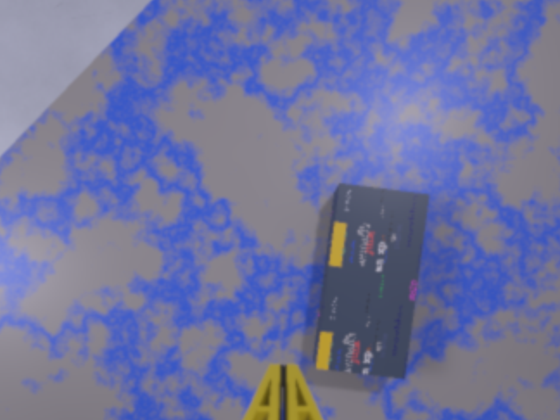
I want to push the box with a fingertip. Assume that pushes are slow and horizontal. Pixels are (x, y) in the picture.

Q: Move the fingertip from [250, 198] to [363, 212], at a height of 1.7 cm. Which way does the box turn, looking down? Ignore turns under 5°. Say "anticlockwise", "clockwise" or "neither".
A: clockwise
